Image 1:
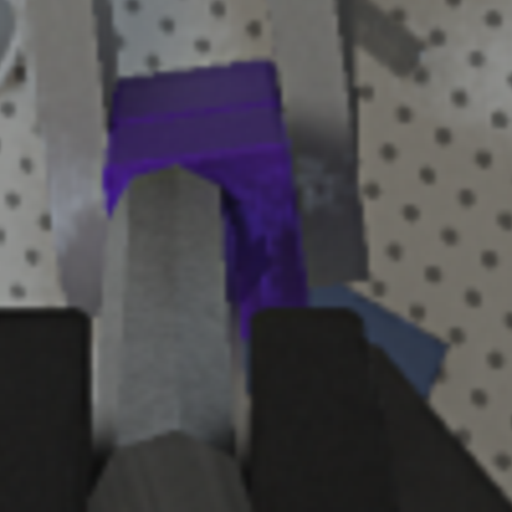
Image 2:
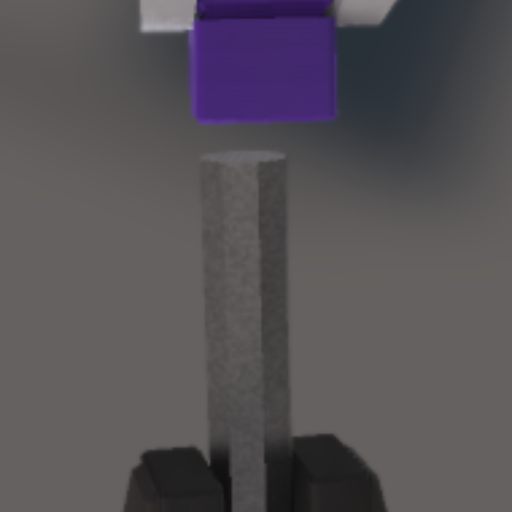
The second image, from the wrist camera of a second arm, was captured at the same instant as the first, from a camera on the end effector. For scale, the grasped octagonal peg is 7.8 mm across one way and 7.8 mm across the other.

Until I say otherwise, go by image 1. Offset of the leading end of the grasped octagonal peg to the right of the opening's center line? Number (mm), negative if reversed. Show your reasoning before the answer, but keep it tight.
Tip at [170, 227], opening at [207, 250]
Gap along the axis ≈ 3.4 mm
Pushed straight in, it lands at [171, 211]
Its miss has a component of 35.9 px to the left
Scale that way ≈ 14.59 px/mm
Offset = 35.9 / 14.59 = 2.5 mm
=> -2.5
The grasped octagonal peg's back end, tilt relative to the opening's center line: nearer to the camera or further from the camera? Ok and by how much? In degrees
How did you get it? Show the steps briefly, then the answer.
Tip at [170, 227]
30 mm back along its center line: [170, 443]
If it were straight, that would be at [165, 414]
The difference has a component of 29.0 px further from the camera
At about 19.32 px/mm, that's 29.0 / 19.32 = 1.5 mm
Its back end leans asin(1.5 / 30) = 3° that way, so its tip points nearer to the camera
=> Further, 3°
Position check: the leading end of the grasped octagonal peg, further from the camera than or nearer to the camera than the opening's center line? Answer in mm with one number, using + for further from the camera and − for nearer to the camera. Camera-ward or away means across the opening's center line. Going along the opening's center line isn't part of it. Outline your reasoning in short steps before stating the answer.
Image 1: tip at [170, 227], opening at [207, 250]
Image 2: tip at [243, 156], opening at [261, 118]
Let g be the gap along the axis, d the offset away from image 1's camera, and s the offset to the right in image 1
s ≈ -2.5 mm
In image 1 it looks -1.5 mm out along the axis: 0.32 g + 0.95 d + 0.02 s = -1.5
In image 2 it looks 3.6 mm out along the axis: 1.0 g - 0.06 d - 0.01 s = 3.6
Solving: g = 3.4 mm, d = -2.7 mm
=> -2.7
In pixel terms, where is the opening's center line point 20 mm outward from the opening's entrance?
[209, 366]
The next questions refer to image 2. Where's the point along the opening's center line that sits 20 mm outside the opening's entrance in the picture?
[267, 323]
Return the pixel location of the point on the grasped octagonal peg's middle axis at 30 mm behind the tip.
[251, 459]
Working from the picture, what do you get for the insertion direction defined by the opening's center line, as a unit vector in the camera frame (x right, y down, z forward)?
[-0.02, -1.00, -0.02]
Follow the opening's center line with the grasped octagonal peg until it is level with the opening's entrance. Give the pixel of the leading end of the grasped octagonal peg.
[242, 120]
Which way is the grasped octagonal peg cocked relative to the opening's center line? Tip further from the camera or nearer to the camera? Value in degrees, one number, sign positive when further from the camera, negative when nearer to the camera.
-3
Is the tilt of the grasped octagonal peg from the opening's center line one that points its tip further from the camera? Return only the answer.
No
